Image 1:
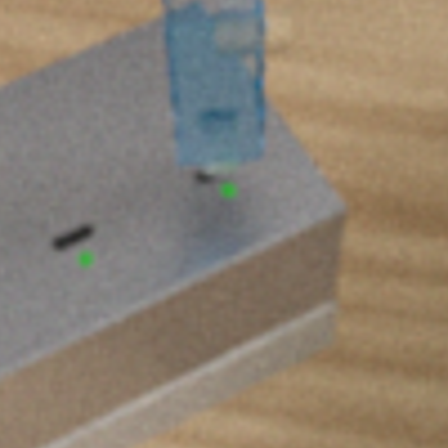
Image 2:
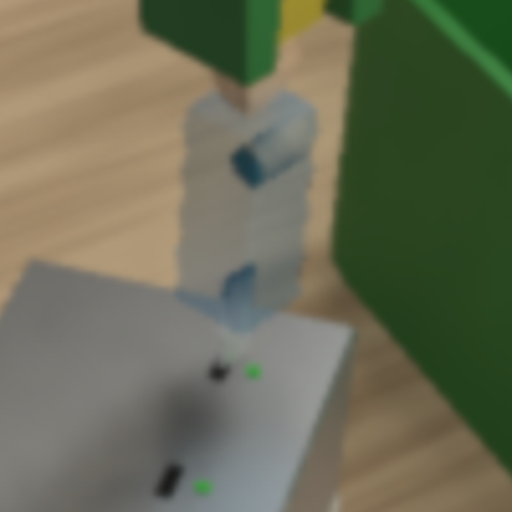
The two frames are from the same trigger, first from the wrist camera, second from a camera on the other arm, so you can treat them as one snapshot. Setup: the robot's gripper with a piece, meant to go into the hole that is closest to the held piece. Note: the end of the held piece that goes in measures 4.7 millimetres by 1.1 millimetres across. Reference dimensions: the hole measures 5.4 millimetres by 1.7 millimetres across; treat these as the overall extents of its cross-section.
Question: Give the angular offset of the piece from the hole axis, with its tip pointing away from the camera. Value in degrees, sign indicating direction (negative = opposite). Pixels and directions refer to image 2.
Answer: 0
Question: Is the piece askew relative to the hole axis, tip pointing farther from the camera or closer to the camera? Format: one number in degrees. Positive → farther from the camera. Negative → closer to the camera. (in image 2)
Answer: 0
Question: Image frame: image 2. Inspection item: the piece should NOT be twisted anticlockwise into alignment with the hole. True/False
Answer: False
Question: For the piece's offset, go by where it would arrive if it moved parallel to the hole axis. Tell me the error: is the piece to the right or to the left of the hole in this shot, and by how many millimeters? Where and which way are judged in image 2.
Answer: To the right, 1.2 millimeters
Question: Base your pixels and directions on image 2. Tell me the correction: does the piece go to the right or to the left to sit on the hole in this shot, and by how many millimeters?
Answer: To the left, 1.2 millimeters
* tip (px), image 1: (221, 170)
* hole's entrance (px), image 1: (215, 170)
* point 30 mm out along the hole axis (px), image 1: (206, 16)
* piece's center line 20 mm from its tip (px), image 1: (216, 73)
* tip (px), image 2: (232, 358)
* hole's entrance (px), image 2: (221, 365)
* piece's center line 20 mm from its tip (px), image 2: (243, 218)
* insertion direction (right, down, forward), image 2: [-0.02, 0.70, 0.71]
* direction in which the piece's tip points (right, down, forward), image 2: [-0.02, 0.70, 0.71]
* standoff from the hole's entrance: 1.2 mm
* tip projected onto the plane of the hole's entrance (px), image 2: (231, 366)
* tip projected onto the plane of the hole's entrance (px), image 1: (221, 175)
